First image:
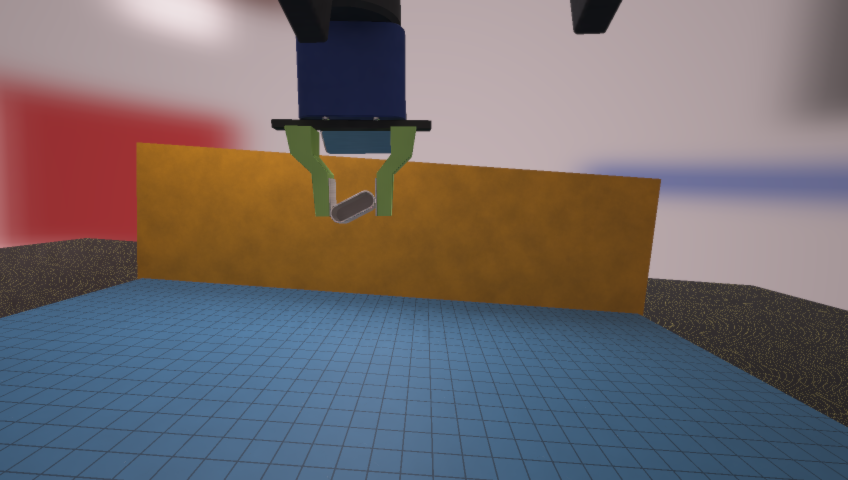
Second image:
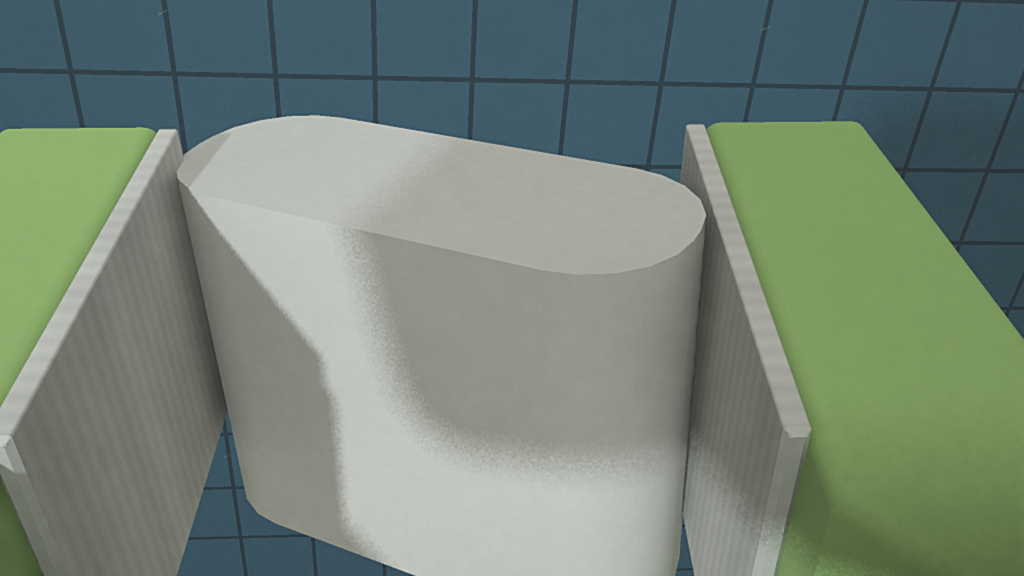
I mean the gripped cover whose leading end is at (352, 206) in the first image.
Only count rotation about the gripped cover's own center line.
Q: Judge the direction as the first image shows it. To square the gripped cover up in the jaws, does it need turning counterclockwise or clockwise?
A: clockwise

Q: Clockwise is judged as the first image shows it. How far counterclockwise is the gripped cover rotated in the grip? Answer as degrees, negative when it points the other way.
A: 27
